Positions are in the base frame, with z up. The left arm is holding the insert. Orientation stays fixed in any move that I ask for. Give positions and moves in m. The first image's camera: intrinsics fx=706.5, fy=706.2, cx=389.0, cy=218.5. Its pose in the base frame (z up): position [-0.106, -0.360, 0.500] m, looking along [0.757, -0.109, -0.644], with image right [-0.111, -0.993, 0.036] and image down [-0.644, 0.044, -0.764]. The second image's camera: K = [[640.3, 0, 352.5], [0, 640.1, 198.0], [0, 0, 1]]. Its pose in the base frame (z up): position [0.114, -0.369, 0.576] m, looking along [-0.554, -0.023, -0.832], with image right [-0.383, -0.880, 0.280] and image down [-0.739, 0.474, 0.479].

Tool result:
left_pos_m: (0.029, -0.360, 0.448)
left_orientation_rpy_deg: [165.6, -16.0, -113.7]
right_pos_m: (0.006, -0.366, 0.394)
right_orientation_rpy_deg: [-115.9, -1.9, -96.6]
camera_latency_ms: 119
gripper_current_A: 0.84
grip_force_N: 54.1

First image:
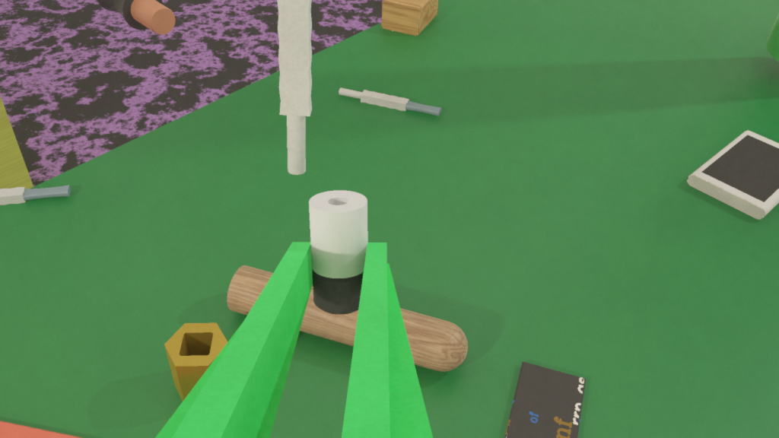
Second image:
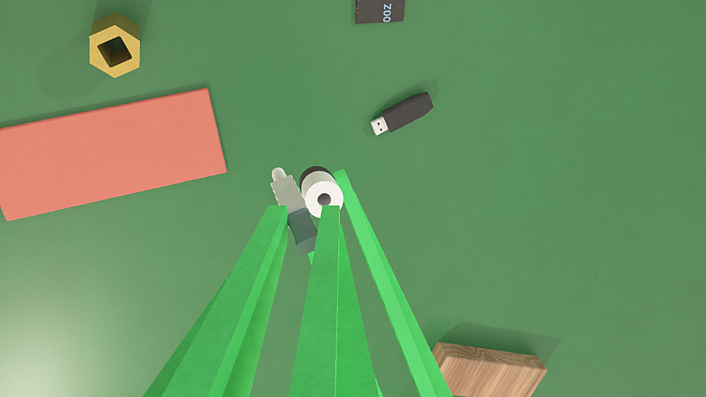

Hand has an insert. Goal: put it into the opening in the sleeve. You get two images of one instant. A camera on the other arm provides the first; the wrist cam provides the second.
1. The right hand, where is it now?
(0.006, -0.366, 0.394)
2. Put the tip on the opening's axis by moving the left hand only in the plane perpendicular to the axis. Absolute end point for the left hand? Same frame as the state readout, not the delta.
(0.015, -0.368, 0.452)
